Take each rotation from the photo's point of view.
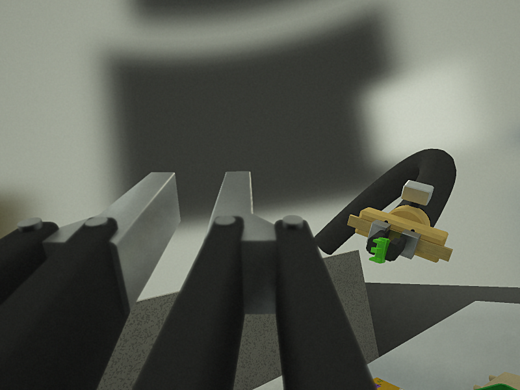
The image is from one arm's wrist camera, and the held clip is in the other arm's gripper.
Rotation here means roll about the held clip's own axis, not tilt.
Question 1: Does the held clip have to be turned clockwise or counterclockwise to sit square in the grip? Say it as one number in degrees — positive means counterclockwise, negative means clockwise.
-7
